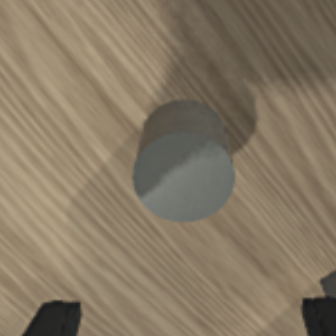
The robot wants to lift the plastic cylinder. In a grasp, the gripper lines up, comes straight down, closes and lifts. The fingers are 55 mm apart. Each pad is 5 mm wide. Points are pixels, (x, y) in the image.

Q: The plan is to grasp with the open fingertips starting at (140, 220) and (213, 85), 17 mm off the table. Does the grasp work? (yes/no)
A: yes
